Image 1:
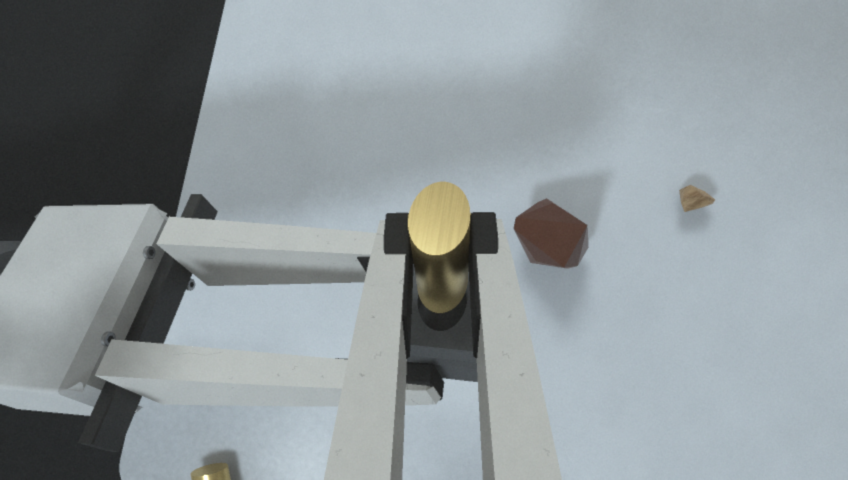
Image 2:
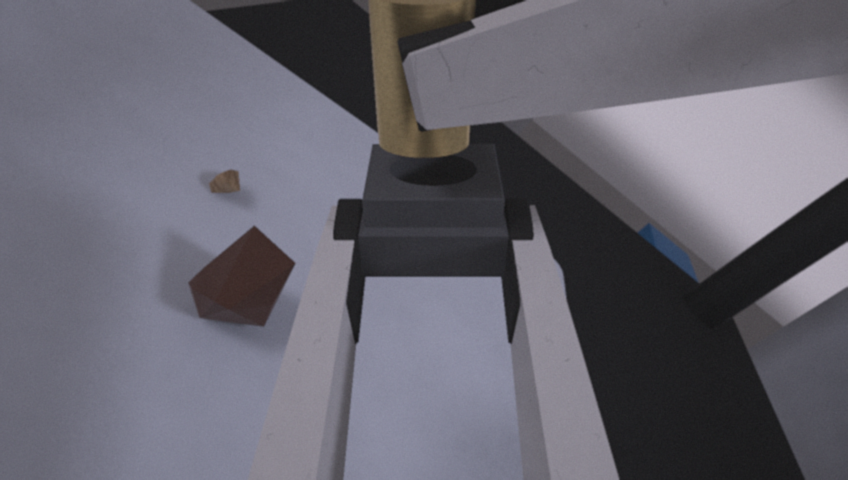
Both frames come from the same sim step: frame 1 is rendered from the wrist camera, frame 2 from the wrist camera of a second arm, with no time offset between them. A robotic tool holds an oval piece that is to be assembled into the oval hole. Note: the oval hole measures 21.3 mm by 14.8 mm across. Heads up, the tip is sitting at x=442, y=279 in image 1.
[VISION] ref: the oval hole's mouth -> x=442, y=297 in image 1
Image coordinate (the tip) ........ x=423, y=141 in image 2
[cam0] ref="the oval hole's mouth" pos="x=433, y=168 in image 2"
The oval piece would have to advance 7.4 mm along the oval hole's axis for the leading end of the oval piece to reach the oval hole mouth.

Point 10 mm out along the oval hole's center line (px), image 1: x=441, y=282
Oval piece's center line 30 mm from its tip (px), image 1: x=439, y=221
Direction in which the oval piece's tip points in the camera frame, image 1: [0.04, 0.53, 0.85]
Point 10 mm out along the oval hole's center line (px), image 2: x=433, y=131
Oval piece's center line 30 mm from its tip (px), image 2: x=421, y=5
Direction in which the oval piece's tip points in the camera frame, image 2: [0.00, 0.78, 0.63]
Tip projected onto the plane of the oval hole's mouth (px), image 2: x=424, y=169
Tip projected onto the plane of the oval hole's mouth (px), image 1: x=443, y=290

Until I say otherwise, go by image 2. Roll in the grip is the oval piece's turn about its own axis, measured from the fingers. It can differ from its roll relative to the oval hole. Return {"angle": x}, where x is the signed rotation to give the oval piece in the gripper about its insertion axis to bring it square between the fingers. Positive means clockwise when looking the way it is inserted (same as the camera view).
{"angle": -8}

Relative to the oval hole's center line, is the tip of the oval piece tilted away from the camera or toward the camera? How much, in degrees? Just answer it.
0 degrees

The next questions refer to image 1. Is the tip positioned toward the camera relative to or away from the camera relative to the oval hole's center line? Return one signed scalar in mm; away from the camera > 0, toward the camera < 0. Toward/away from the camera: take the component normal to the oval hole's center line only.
2

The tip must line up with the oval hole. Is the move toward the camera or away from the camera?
Toward
